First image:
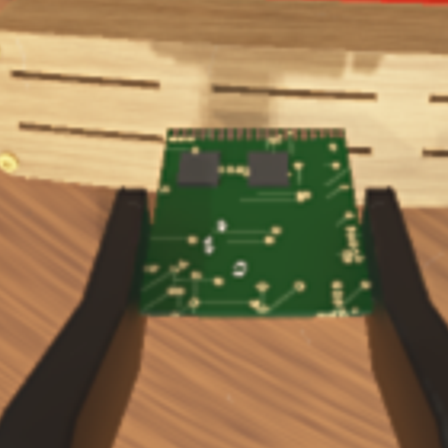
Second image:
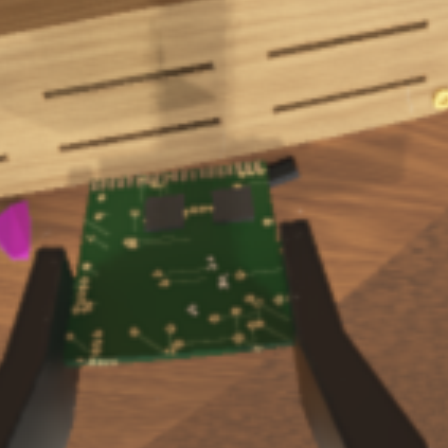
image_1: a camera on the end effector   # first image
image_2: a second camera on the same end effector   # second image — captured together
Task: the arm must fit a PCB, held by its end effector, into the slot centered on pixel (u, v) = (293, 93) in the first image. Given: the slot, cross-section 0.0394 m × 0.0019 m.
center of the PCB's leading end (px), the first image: (256, 130)
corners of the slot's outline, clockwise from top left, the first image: (211, 85), (376, 94), (375, 100), (211, 92)
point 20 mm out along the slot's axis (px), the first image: (287, 140)
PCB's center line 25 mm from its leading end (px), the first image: (256, 207)
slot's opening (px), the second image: (140, 135)
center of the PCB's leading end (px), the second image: (177, 173)
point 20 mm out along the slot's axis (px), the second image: (146, 190)
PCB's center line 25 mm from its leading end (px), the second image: (177, 249)
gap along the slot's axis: 16 mm
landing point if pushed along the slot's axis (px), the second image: (169, 129)
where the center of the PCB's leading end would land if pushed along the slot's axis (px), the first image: (263, 93)
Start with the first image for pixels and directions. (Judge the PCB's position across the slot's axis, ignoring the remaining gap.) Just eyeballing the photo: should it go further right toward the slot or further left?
It should go further right.
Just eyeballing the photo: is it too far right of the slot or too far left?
It's too far left.
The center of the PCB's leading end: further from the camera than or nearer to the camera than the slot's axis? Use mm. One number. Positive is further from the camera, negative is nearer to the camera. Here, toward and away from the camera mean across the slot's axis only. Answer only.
1
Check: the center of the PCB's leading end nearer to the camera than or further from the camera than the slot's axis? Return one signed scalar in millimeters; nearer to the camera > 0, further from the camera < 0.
-1
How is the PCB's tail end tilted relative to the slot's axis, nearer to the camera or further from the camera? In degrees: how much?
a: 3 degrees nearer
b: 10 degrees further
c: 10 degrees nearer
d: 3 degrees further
d
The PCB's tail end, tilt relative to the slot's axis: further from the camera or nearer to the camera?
further
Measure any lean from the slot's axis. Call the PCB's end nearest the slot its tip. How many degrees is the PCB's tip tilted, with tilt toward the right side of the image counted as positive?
-6°
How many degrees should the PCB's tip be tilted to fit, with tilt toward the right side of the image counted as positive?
6°
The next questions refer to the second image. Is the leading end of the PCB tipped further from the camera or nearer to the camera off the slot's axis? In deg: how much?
4 degrees further
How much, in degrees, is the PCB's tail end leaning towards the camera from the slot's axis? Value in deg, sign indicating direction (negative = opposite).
4
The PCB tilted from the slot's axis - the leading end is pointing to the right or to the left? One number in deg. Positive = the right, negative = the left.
6
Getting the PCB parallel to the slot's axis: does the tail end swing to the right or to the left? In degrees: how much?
6 degrees right
